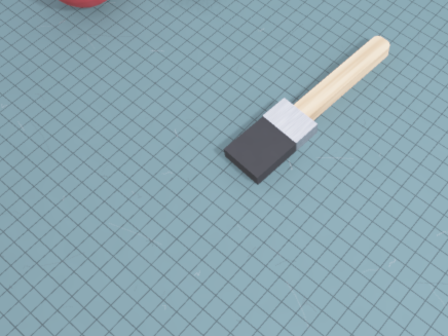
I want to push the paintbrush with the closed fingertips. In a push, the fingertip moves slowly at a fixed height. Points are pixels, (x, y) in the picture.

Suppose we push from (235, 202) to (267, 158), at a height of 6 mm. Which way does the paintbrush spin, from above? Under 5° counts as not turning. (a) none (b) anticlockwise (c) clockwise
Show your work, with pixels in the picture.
In the picture, it goes mostly up.
The center of mass is at (304, 112).
The push's line passes through the center of mass.
Pushing up, through the center of mass, slides it with almost no turn.
Answer: a
